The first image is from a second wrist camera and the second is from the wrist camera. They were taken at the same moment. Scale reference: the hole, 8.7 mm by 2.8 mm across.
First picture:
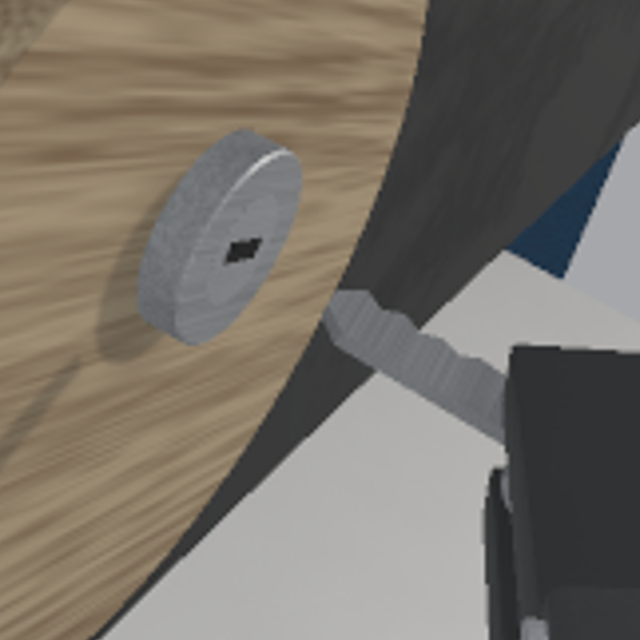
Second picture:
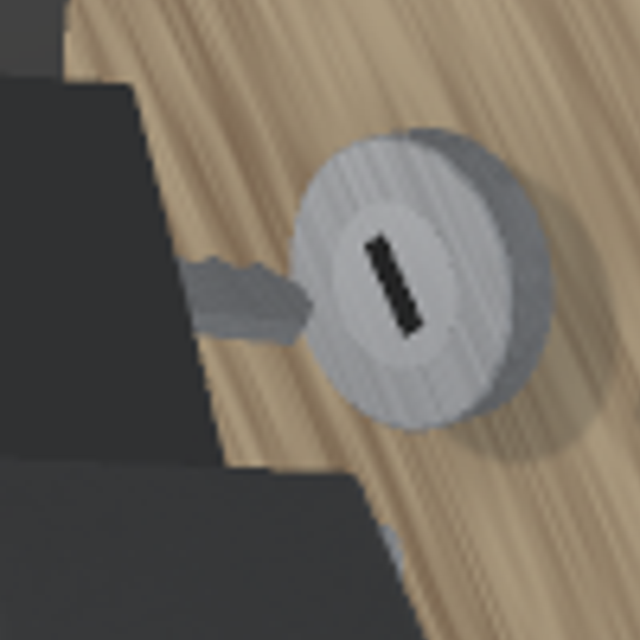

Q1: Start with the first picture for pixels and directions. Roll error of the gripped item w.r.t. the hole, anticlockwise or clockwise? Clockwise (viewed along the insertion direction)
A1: Anticlockwise
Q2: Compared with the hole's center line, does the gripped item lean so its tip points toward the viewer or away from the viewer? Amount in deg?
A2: 14° toward
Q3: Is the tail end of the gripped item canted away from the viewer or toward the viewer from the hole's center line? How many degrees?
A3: 14° away
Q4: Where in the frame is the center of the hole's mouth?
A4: (243, 250)
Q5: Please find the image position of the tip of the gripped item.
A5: (328, 303)
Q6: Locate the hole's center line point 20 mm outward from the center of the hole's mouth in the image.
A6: (392, 333)
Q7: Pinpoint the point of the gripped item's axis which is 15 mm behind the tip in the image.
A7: (443, 372)
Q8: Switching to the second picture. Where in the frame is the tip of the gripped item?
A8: (300, 305)
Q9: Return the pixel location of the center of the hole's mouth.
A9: (394, 285)
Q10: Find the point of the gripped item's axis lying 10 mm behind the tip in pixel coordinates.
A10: (210, 294)
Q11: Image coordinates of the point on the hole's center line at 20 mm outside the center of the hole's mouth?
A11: (224, 327)
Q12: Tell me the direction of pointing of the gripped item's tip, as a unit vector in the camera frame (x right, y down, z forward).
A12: [0.85, 0.11, 0.52]
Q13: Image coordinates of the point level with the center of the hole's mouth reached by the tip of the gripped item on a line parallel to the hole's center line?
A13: (398, 280)
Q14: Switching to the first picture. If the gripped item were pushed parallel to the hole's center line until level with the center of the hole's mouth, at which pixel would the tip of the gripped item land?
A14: (241, 255)
